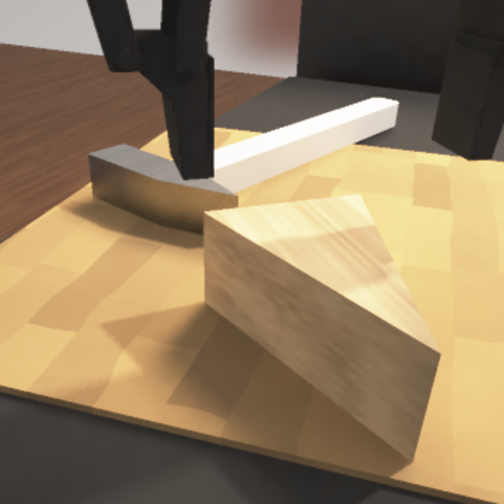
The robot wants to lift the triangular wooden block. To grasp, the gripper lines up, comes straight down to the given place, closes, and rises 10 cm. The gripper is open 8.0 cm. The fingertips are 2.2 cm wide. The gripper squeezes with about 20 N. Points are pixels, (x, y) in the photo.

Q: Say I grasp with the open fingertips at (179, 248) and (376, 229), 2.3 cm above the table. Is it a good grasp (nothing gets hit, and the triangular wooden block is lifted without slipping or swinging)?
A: Yes.
